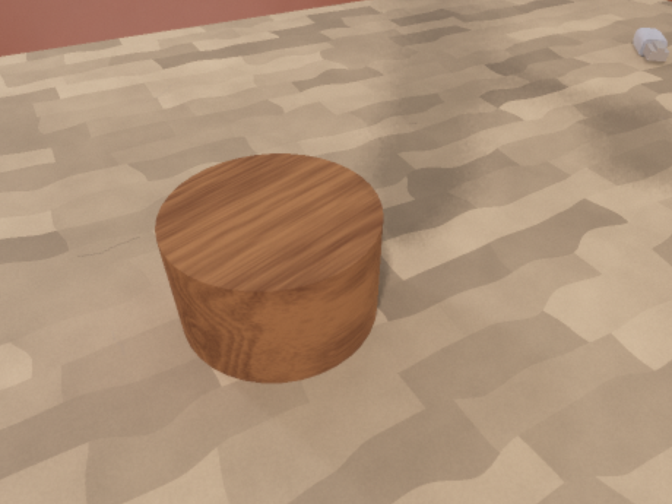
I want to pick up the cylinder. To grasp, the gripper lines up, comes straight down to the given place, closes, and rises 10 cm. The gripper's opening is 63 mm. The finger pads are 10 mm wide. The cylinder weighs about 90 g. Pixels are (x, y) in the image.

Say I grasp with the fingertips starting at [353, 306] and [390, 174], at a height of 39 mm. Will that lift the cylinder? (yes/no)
no
